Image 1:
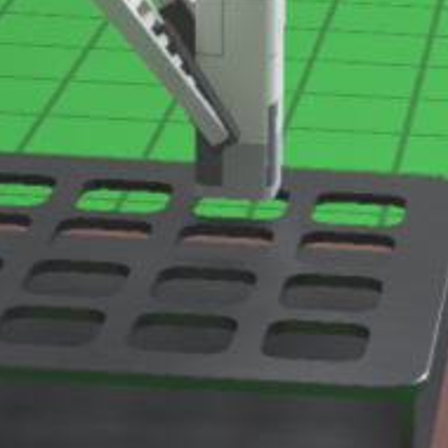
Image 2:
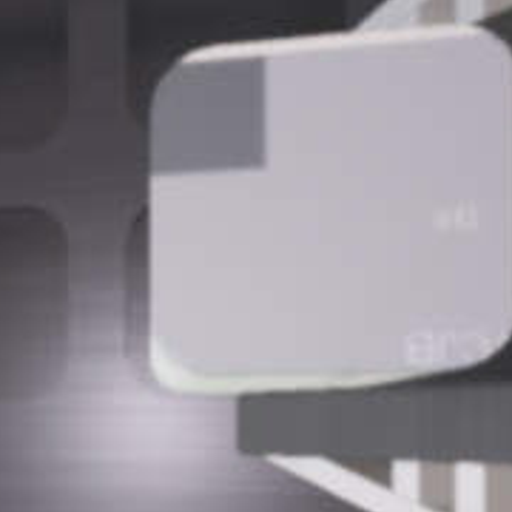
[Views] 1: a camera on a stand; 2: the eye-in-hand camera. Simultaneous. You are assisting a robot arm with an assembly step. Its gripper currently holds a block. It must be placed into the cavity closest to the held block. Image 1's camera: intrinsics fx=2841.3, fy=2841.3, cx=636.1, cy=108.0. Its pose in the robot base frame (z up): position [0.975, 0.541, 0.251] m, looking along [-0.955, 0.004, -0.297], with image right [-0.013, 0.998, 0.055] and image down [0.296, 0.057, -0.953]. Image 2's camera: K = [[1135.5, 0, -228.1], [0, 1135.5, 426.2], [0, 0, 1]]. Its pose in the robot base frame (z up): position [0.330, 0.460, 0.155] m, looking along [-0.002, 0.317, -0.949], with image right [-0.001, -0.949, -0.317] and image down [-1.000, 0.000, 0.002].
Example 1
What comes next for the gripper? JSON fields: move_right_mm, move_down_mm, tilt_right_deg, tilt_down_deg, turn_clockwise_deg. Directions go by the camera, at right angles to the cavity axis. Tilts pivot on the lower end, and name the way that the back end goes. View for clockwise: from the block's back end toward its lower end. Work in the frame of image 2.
{"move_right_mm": -0.9, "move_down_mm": -1.2, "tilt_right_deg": 0, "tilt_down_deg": 0, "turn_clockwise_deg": 0}
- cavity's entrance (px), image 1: (240, 201)
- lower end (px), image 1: (237, 187)
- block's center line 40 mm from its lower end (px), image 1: (239, 23)
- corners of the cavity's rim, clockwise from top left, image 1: (202, 184), (292, 189), (280, 219), (187, 214)
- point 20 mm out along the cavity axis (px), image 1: (242, 120)
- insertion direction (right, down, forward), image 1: [-0.06, 0.95, 0.30]
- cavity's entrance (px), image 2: (235, 296)
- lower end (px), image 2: (247, 304)
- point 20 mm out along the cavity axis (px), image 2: (251, 271)
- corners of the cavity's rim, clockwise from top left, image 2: (126, 199), (350, 185), (350, 398), (126, 400)
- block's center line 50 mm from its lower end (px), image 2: (315, 218)
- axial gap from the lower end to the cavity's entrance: 3.2 mm
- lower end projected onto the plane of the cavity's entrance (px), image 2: (244, 307)
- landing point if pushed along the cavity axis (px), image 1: (237, 199)
